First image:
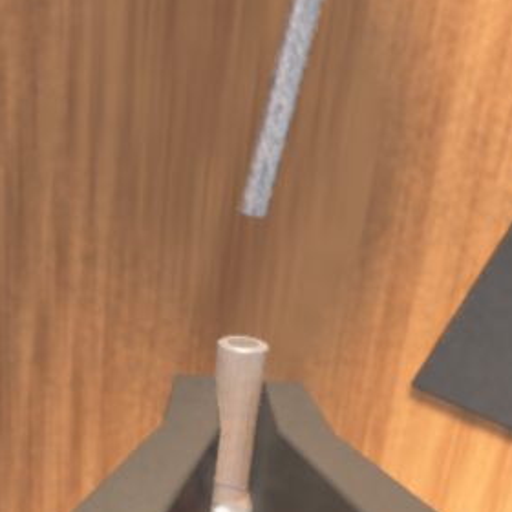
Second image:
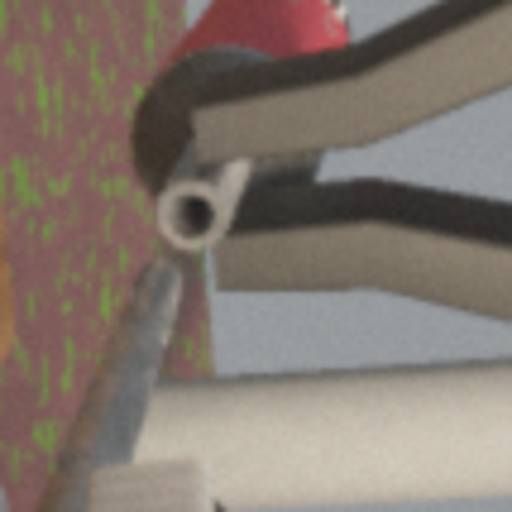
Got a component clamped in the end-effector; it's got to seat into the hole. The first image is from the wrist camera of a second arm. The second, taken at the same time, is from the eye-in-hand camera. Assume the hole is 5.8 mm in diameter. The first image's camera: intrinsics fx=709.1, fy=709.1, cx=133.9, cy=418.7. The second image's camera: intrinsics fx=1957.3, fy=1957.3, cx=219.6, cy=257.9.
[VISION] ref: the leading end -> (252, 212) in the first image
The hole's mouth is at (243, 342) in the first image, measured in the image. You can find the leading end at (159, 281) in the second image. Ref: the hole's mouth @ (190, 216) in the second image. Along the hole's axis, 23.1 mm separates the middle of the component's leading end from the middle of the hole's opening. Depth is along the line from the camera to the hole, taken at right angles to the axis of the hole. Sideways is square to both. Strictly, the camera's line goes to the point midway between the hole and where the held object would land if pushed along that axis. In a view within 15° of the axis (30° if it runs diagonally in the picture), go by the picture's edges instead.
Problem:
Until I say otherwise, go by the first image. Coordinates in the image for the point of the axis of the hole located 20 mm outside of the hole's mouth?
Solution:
(257, 231)
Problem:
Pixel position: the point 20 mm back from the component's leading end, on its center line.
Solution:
(284, 87)
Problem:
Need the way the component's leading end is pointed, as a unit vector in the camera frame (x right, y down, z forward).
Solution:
[-0.18, 0.86, 0.48]
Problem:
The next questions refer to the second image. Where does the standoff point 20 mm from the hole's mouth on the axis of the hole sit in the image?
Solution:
(168, 263)
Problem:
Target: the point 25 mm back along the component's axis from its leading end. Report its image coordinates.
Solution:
(144, 323)
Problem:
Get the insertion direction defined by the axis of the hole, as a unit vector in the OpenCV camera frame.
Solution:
[0.11, -0.28, 0.95]
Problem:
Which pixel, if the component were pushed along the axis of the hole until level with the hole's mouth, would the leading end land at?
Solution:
(186, 226)
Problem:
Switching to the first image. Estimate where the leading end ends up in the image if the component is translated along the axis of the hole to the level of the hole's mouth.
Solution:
(236, 341)
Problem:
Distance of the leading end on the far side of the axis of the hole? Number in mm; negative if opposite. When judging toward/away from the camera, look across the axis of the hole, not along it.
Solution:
+0.5
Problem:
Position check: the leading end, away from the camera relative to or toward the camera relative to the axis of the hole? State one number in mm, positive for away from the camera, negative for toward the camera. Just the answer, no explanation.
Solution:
+0.5
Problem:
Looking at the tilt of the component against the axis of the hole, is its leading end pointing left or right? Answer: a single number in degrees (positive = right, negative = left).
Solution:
-8
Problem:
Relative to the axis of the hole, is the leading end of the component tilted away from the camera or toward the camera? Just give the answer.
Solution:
Away
